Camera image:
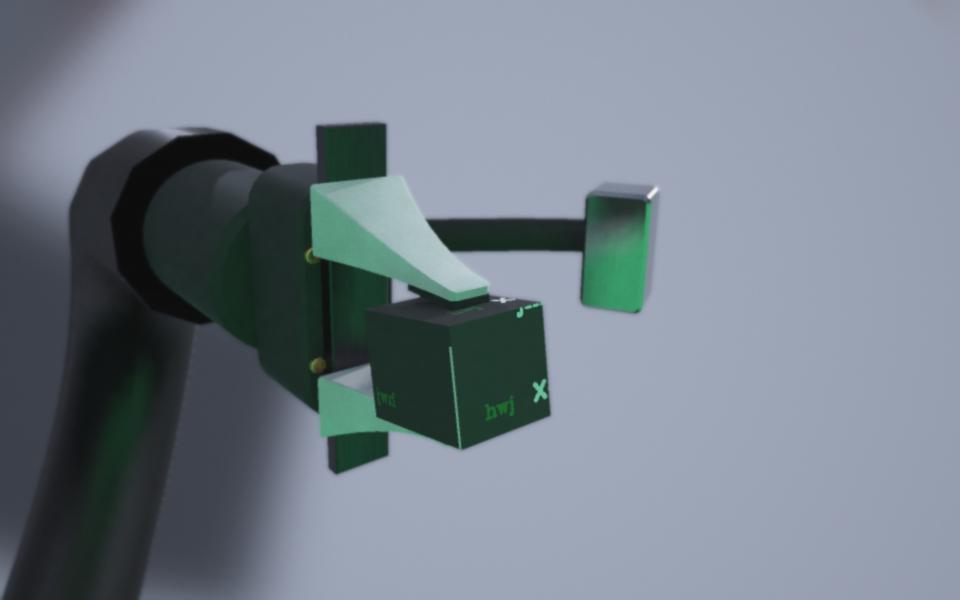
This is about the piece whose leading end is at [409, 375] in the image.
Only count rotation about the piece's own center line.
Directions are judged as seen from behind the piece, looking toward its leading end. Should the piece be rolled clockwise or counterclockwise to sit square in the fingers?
counterclockwise
